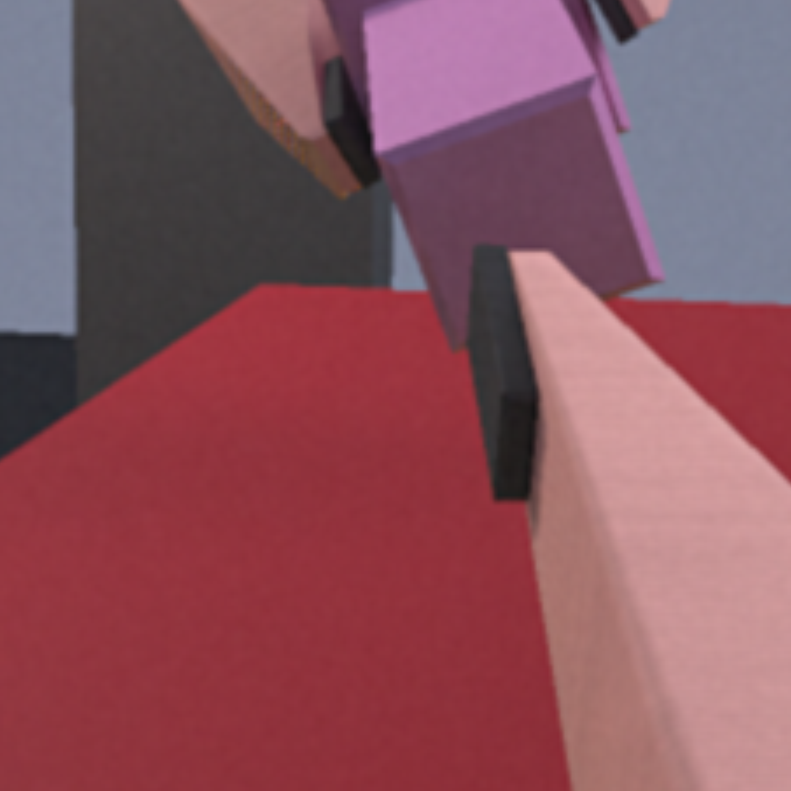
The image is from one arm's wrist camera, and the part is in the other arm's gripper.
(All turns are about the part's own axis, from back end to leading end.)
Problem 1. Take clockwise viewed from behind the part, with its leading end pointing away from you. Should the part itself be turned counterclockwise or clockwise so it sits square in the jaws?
Clockwise
